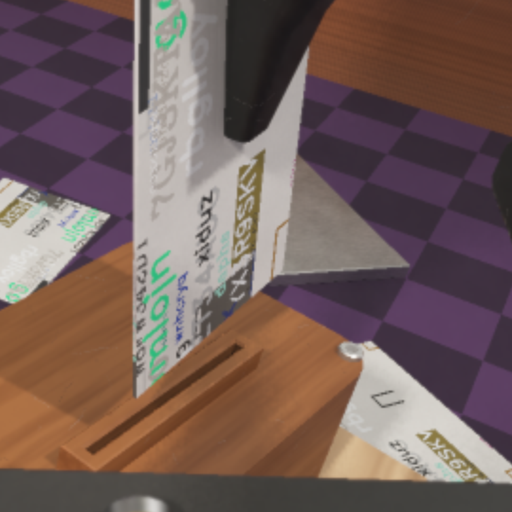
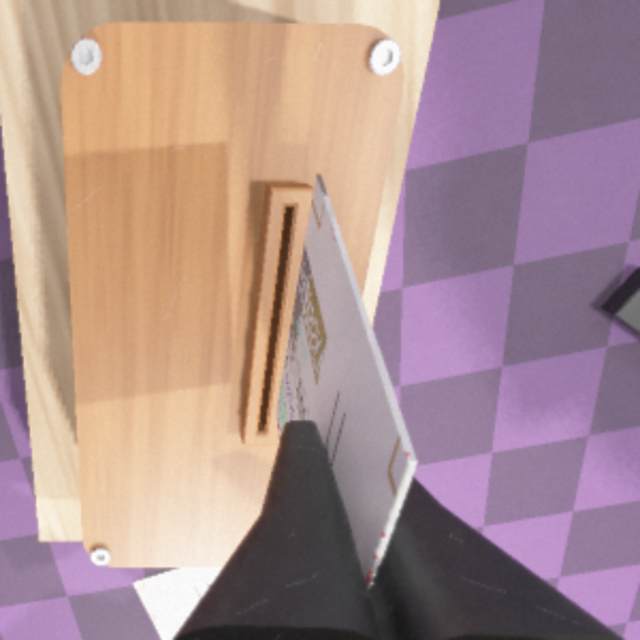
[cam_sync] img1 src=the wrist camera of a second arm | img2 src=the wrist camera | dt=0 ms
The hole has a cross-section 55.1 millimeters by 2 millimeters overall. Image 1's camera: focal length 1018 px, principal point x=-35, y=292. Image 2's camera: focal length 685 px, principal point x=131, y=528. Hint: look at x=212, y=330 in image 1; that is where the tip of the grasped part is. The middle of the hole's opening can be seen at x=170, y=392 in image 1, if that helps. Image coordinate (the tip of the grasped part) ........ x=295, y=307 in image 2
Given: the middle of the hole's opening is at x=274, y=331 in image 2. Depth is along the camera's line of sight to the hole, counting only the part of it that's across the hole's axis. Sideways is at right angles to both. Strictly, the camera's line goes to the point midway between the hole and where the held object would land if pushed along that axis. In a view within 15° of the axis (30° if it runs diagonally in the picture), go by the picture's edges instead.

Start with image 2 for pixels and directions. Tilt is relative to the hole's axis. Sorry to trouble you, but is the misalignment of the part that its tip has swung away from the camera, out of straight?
No
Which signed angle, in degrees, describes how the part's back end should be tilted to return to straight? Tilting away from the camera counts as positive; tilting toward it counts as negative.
-4.4°
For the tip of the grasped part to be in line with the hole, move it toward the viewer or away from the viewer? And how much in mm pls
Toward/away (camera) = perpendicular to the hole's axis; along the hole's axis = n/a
away, 7.3 mm
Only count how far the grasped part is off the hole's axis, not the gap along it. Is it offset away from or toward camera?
Toward
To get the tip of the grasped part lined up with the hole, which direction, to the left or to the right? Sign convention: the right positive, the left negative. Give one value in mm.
-6.4
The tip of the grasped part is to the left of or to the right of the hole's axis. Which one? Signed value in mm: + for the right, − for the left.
6.4
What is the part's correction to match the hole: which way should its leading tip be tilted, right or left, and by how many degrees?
Left, 10.2 degrees
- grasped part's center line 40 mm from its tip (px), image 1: x=223, y=171
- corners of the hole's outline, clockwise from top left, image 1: x=86, y=445, x=234, y=341, x=242, y=345, x=94, y=451
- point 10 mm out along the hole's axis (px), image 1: x=179, y=356
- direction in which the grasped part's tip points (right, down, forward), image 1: [0.10, 0.78, 0.62]
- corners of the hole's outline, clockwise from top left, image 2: x=285, y=208, x=294, y=208, x=265, y=432, x=258, y=432
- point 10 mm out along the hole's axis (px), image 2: x=282, y=346
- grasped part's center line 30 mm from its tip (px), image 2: x=309, y=384
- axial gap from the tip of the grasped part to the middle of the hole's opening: 12.9 mm
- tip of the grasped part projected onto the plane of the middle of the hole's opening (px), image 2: x=283, y=289
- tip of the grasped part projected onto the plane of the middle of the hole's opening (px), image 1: x=198, y=375
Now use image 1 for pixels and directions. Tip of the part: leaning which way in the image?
Right
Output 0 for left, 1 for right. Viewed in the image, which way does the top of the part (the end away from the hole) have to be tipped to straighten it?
1
